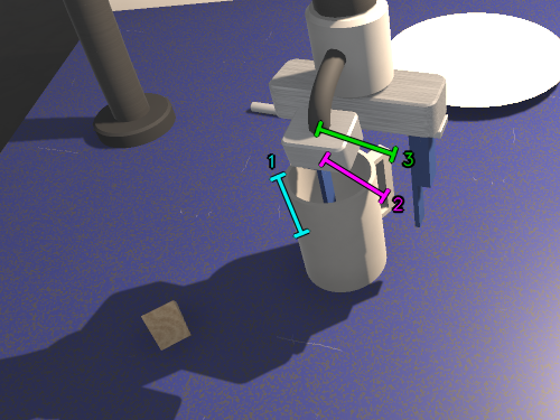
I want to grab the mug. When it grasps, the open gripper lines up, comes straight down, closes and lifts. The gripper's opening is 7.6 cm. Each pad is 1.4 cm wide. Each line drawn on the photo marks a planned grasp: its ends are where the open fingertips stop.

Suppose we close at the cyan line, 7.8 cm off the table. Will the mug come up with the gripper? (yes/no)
no
